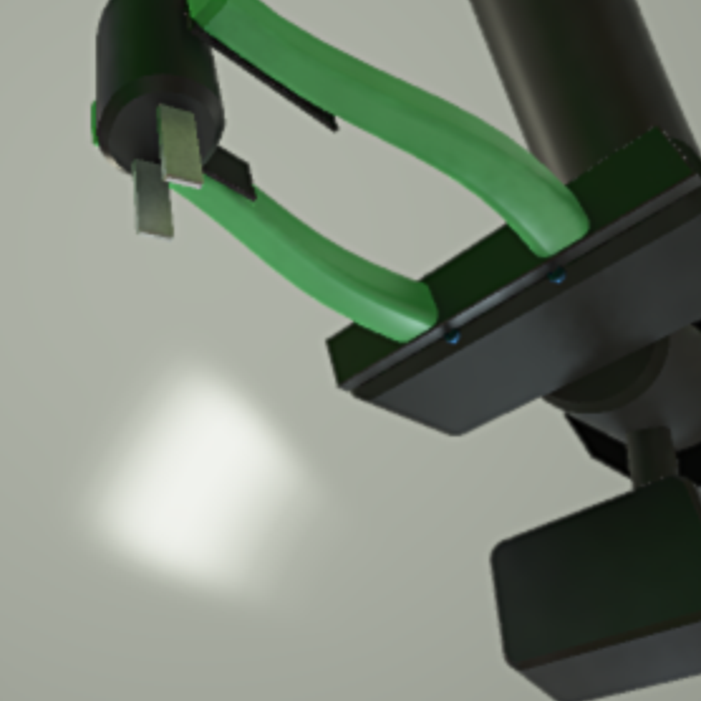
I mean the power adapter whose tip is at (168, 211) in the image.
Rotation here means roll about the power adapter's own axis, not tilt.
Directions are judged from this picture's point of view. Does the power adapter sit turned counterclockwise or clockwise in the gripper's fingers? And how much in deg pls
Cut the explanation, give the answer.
counterclockwise, 18°

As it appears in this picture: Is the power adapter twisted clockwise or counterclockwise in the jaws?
counterclockwise
